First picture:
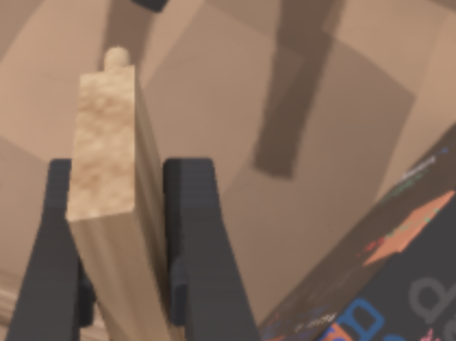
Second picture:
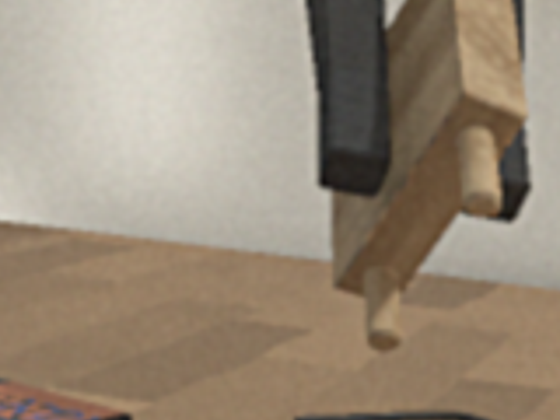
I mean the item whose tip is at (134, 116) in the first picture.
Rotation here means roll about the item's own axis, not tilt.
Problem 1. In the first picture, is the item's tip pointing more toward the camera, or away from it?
Away

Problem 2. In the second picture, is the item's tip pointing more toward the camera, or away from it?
Toward

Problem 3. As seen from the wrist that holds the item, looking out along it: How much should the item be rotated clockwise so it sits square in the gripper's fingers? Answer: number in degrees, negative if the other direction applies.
13

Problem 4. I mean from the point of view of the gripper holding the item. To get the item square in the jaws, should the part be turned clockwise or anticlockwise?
Clockwise
